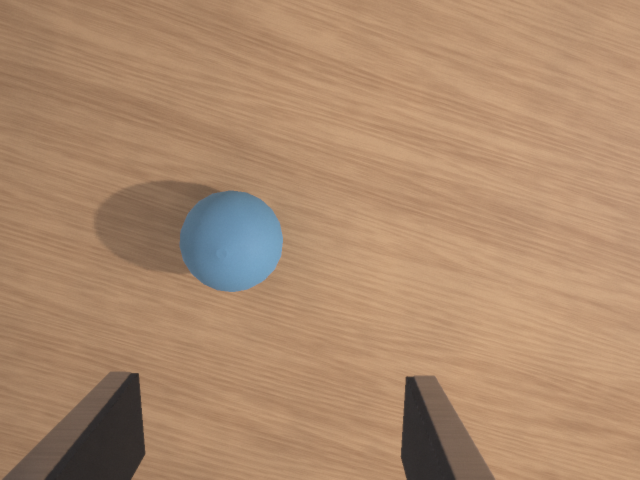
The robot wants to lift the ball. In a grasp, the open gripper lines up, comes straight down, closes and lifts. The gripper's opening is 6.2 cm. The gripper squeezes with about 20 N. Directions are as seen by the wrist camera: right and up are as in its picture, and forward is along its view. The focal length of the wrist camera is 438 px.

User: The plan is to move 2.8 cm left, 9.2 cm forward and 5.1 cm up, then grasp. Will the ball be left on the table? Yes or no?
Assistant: No
